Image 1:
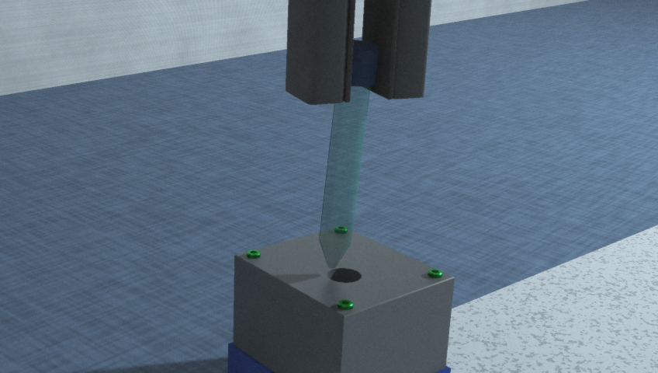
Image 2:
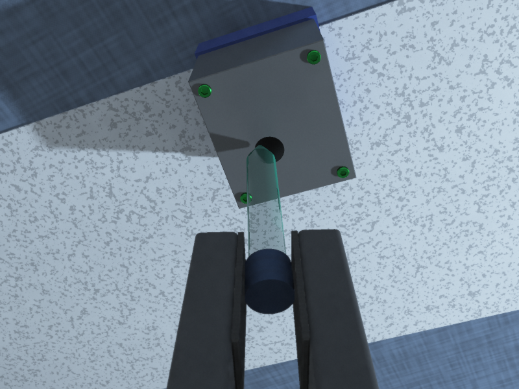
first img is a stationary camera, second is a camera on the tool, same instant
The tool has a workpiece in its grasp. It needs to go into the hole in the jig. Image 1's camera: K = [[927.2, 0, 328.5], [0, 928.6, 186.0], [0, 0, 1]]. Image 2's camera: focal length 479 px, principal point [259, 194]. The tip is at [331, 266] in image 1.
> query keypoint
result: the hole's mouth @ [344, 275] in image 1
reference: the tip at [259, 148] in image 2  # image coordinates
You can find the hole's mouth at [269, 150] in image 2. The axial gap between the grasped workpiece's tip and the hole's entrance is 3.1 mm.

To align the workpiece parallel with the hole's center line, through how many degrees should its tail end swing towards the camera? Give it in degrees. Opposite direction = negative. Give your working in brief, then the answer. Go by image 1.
Tip at [331, 266]
50 mm back along its center line: [346, 145]
If it were straight, that would be at [338, 142]
The difference has a component of 2.0 px closer to the camera
At about 0.76 px/mm, that's 2.0 / 0.76 = 2.6 mm
Its tail end leans asin(2.6 / 50) = 3° that way, so its tip points farther from the camera
=> -3
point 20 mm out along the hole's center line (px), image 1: [346, 227]
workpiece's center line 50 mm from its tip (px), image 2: [264, 217]
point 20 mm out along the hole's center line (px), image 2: [270, 171]
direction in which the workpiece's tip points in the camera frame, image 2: [-0.03, -0.58, 0.81]
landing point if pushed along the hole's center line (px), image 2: [259, 145]
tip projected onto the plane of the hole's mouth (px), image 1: [331, 274]
